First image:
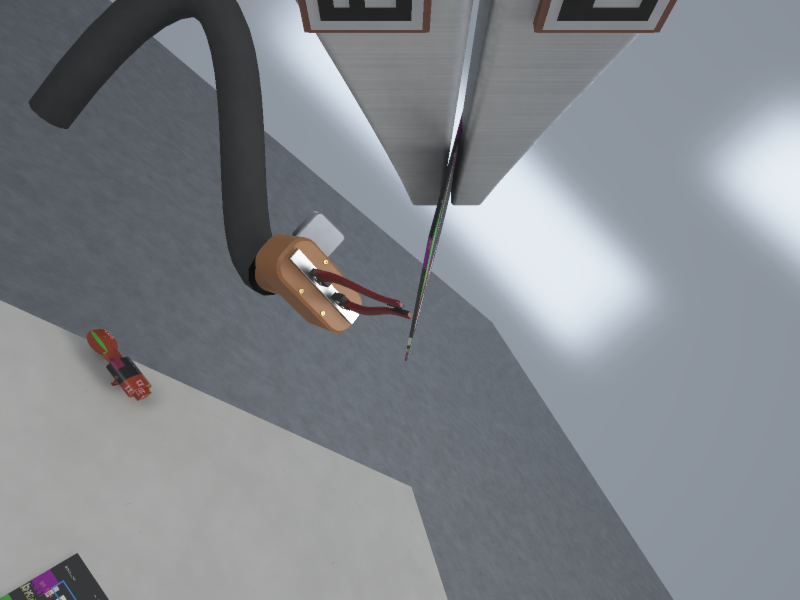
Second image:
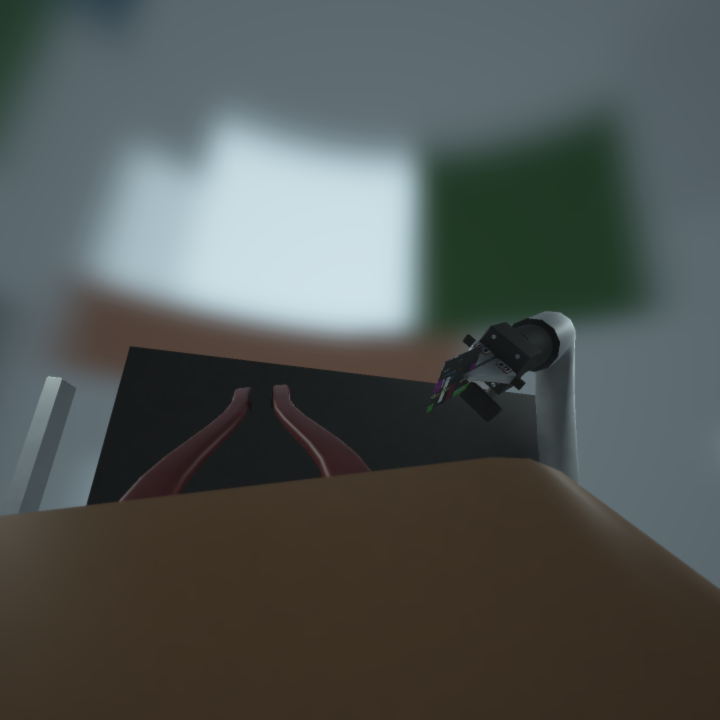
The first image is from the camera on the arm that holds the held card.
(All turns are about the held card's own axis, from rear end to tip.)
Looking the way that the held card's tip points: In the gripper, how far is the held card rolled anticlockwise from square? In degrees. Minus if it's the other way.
-15
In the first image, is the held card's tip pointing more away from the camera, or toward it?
Away
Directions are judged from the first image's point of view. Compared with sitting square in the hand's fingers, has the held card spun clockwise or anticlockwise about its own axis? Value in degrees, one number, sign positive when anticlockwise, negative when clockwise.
-15
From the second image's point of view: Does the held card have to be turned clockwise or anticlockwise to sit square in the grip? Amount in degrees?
Clockwise, 15°
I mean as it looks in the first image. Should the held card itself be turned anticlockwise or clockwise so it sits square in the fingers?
Anticlockwise
